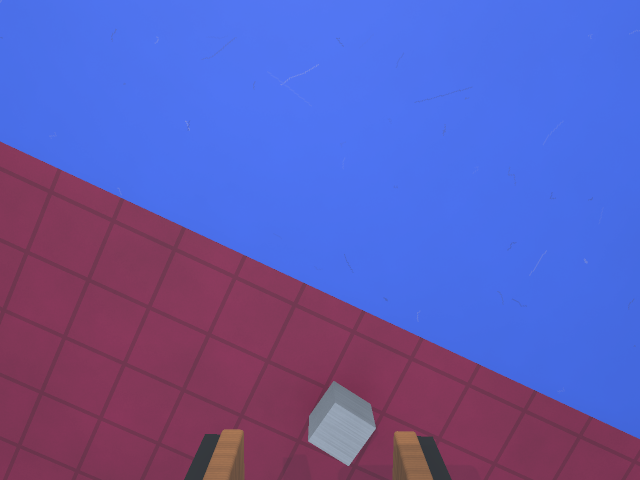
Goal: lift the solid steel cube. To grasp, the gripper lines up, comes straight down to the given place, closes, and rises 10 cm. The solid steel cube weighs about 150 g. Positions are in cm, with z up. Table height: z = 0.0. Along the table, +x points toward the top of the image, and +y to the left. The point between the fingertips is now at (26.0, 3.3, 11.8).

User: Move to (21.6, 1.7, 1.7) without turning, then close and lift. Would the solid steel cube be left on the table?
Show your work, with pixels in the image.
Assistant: Open fingertips: (303, 422) and (390, 423)
Their height above the table: 1.7 cm
Way in: clear.
The fingers overlap it by 1.0 cm from their tips.
Width at the pads: 3.6 cm
Once gripped, the pads press on it head-on.
Weight: about 150 g
Center of mass: (340, 421), 0.1 cm horizontally from the middle of where it's gripped
The pads can hold that.
Answer: No.
